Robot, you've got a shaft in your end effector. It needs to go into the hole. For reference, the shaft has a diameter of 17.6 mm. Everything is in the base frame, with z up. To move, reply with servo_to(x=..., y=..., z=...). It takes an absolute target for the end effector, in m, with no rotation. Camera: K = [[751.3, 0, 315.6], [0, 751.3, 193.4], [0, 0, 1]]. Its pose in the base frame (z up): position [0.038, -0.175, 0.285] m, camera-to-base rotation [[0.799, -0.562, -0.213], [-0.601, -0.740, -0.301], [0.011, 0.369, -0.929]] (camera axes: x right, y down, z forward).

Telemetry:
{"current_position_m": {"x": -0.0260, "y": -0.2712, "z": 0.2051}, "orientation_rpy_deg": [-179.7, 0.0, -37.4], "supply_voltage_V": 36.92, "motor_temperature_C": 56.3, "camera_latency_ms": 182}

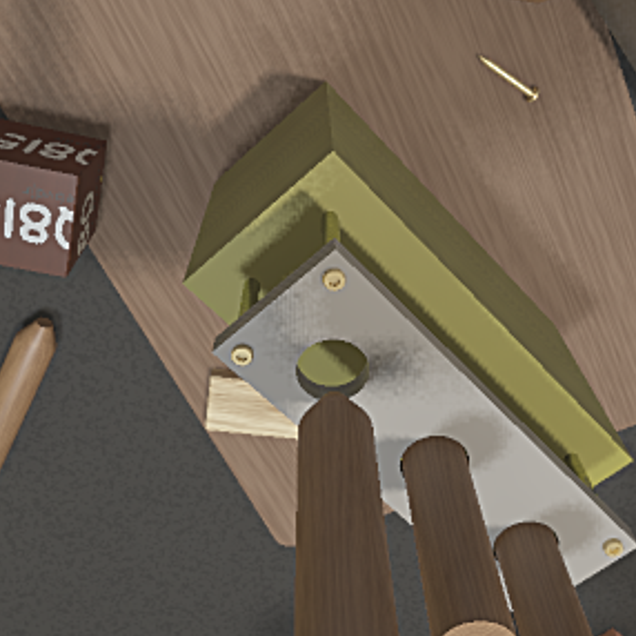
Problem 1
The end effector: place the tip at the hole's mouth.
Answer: servo_to(x=-0.0252, y=-0.2702, z=0.1938)
